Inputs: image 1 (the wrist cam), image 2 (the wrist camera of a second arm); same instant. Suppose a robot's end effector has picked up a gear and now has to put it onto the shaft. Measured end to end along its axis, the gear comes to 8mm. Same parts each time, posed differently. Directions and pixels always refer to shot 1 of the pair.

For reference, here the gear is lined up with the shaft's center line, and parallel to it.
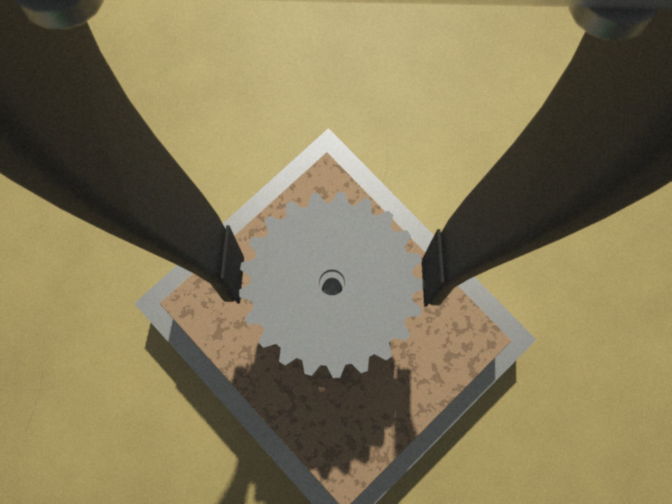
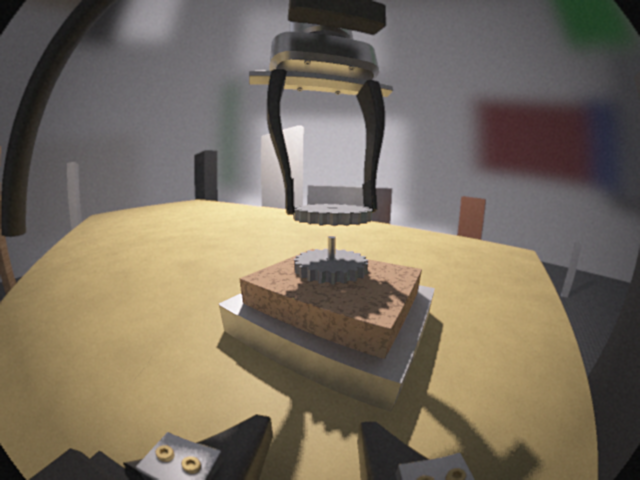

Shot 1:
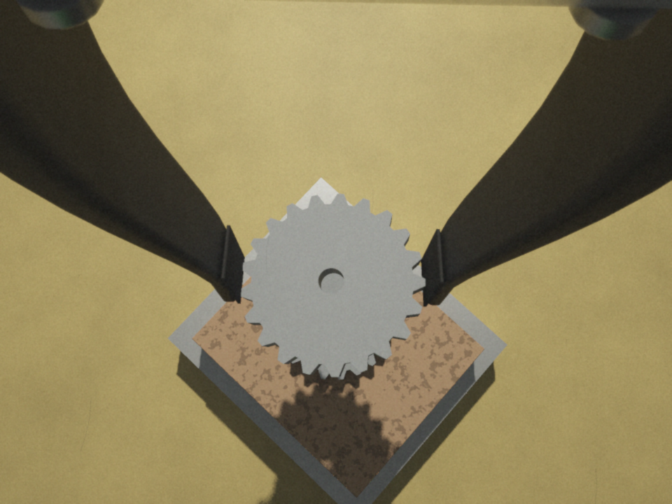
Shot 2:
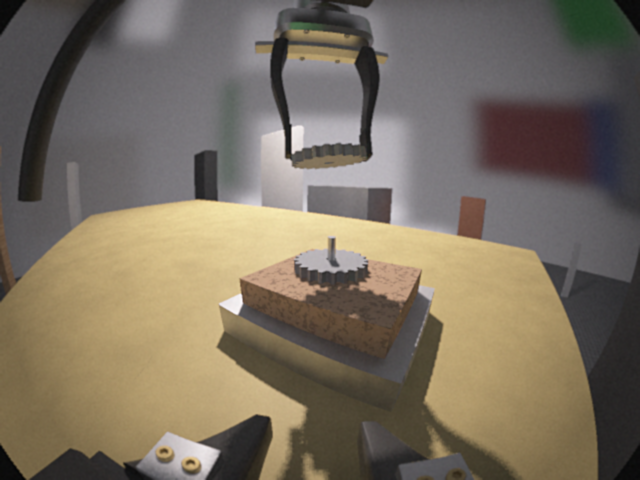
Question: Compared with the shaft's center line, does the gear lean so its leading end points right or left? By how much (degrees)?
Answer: right, 5.2°
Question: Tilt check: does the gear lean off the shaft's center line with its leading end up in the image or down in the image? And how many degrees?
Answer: down, 6.4°
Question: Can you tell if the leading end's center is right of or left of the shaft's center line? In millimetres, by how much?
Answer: left, 0.5 mm
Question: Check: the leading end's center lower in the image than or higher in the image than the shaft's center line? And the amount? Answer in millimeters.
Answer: higher, 10.0 mm

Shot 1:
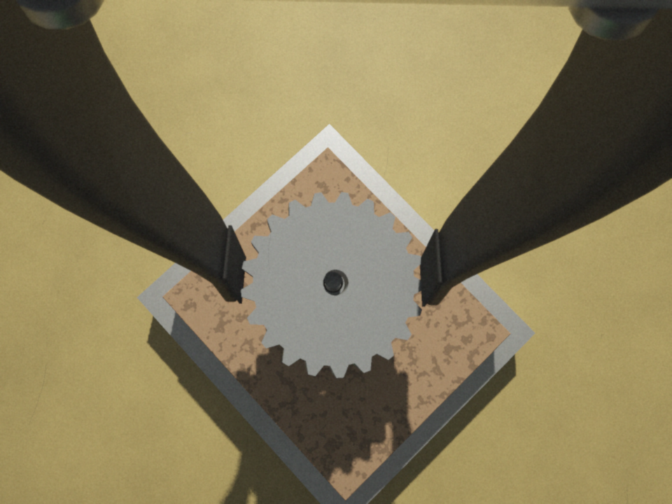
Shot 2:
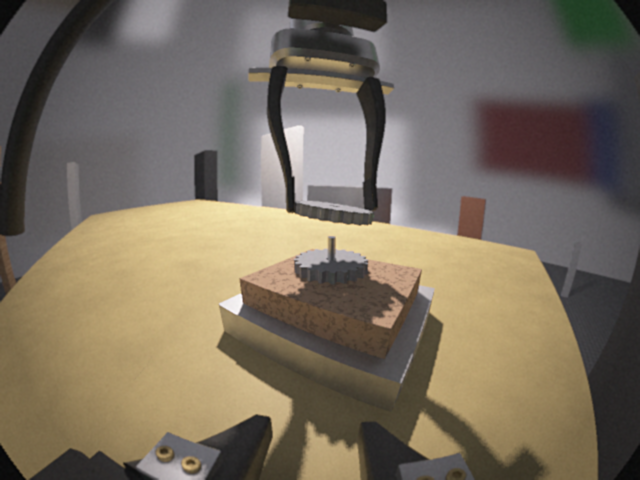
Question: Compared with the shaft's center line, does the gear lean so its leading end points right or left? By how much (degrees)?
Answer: left, 7.3°
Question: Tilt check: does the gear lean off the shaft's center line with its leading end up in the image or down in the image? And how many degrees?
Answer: up, 0.5°
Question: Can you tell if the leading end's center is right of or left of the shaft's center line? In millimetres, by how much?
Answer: left, 0.4 mm
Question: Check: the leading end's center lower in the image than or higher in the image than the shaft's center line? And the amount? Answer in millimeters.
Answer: lower, 2.5 mm
